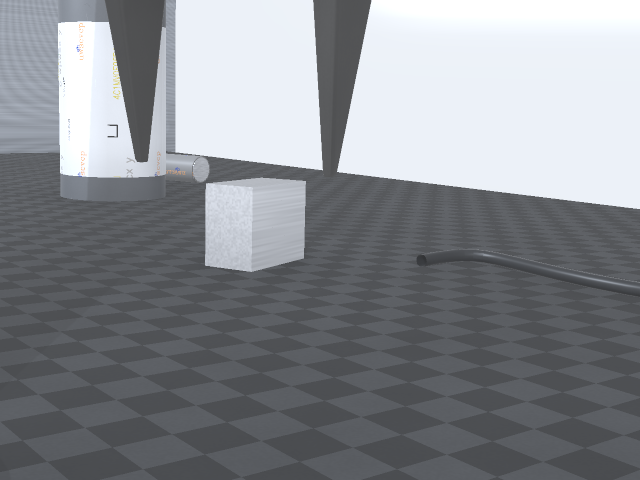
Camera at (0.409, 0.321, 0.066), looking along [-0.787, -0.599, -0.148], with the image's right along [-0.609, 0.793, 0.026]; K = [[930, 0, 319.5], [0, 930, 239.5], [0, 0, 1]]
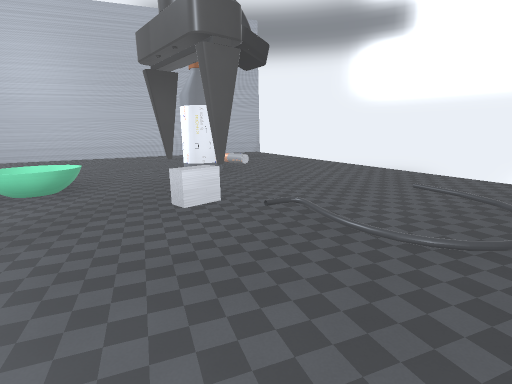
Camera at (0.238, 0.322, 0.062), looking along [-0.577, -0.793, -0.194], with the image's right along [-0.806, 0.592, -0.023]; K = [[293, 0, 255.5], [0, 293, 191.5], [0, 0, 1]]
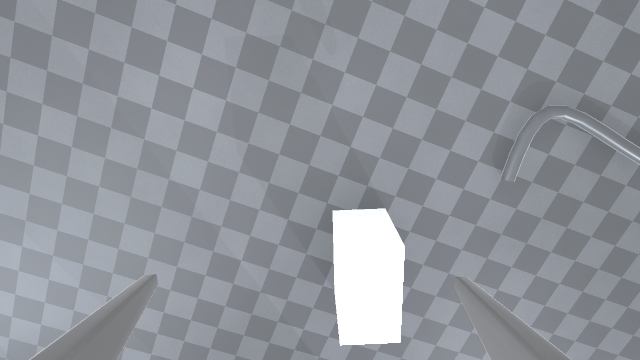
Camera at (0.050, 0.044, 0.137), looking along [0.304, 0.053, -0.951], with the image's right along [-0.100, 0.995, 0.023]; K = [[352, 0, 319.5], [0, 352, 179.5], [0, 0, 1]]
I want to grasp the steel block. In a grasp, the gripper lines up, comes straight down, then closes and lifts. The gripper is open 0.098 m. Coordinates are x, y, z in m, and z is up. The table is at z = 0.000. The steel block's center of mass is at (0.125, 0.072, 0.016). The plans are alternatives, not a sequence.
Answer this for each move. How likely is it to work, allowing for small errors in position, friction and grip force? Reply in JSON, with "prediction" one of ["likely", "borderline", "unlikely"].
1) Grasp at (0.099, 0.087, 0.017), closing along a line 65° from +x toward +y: {"prediction": "unlikely"}
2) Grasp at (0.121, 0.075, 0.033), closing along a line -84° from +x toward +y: {"prediction": "borderline"}
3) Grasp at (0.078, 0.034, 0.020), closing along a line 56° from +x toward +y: {"prediction": "unlikely"}
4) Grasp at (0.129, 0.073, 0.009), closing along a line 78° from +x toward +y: {"prediction": "unlikely"}
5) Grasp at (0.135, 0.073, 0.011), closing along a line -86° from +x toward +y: {"prediction": "likely"}
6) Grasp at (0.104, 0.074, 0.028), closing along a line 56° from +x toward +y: {"prediction": "unlikely"}
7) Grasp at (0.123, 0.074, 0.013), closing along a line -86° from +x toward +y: {"prediction": "likely"}
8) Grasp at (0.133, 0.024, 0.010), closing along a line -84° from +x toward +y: {"prediction": "unlikely"}
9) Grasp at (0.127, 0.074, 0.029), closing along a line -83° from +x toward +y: {"prediction": "likely"}
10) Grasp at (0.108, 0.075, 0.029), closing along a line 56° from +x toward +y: {"prediction": "unlikely"}
